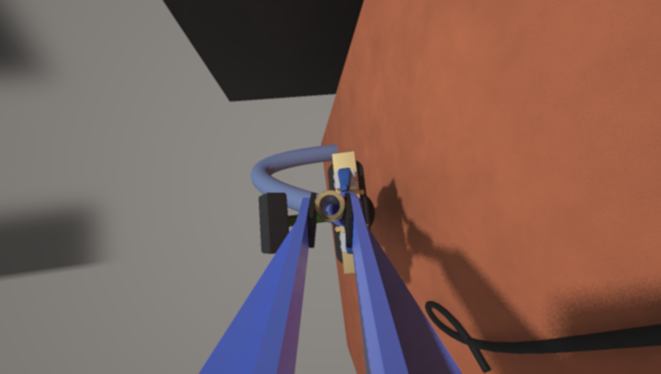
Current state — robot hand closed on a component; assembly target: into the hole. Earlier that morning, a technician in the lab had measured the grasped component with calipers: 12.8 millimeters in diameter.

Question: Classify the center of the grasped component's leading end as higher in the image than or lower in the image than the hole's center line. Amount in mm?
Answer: 0 mm
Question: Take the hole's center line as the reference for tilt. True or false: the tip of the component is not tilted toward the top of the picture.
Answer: True
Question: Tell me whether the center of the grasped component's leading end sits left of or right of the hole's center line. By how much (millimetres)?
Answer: Left, 6 mm
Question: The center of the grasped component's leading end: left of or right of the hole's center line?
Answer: Left
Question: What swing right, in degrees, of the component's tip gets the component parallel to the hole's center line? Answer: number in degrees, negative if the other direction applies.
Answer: 4
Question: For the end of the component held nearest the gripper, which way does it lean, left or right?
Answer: right
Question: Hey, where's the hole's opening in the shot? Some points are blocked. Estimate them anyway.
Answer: x=344, y=209
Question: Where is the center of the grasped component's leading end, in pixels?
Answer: x=333, y=210
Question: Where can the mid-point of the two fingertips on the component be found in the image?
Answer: x=330, y=206
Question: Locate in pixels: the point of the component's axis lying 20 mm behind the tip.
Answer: x=332, y=209
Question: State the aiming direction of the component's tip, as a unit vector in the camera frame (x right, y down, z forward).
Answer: [0.04, 0.15, 0.99]
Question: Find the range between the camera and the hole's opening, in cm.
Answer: 15.8 cm
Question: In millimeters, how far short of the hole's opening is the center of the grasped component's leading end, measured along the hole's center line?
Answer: Can't tell exactly when looking along the axis: about 2 to 19 mm. A side view would help.
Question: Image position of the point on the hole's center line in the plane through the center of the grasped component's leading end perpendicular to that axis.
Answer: x=343, y=210
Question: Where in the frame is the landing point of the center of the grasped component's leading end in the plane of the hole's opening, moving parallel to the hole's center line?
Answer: x=334, y=210
